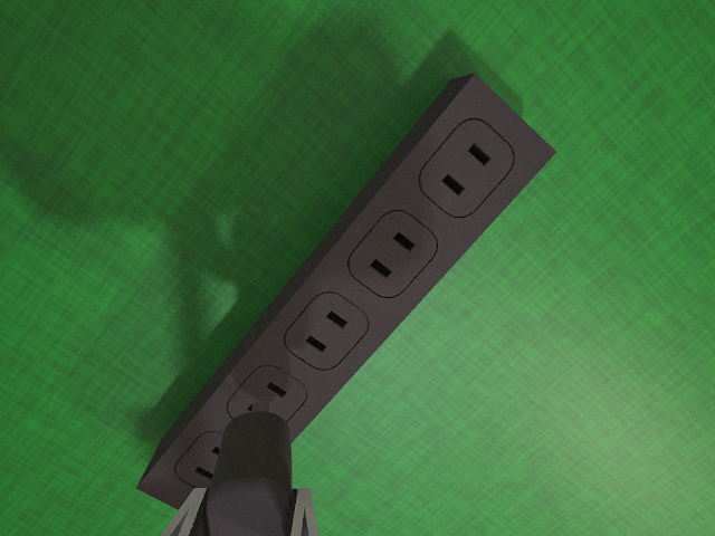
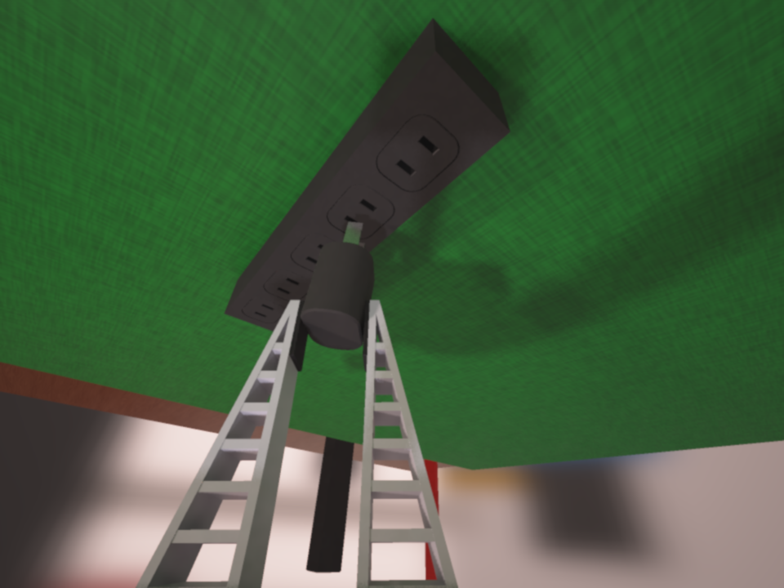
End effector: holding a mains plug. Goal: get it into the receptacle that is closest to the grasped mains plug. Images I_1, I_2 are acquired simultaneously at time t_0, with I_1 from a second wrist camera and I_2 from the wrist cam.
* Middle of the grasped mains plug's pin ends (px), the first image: (262, 418)
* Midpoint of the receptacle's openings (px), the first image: (266, 401)
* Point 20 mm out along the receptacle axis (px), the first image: (258, 436)
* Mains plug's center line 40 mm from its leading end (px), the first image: (252, 503)
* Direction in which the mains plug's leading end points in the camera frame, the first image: [-0.13, -0.28, 0.95]
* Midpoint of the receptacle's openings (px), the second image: (360, 214)
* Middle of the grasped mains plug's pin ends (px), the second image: (357, 233)
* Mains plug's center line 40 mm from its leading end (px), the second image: (338, 311)
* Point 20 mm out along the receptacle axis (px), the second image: (355, 245)
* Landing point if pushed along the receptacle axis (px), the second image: (359, 215)
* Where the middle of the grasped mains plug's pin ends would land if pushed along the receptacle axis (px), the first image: (267, 399)
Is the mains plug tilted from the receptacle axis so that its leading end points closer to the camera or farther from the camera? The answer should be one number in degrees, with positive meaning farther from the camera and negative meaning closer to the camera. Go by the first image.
4.2
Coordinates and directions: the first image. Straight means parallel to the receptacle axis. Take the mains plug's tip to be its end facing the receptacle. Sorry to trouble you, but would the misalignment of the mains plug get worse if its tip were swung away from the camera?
Yes
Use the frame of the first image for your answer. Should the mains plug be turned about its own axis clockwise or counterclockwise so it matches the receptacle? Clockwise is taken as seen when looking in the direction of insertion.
Clockwise
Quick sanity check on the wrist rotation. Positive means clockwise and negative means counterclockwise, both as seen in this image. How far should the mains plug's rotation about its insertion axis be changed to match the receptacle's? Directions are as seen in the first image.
39.0°
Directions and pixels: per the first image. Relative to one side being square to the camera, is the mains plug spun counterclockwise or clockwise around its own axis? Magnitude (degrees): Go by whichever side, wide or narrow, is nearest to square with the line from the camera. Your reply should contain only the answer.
Counterclockwise, 9.5°
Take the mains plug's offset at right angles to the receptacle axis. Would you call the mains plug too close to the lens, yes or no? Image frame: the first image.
Yes
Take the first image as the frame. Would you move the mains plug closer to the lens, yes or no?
No
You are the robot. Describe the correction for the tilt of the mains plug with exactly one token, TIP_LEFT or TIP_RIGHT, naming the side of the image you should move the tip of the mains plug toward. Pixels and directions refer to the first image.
TIP_RIGHT
